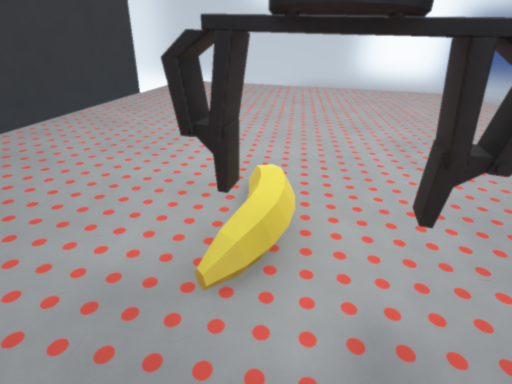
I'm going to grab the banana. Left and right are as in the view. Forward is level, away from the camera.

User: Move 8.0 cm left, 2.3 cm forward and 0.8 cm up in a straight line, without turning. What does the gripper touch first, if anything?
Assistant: Nothing
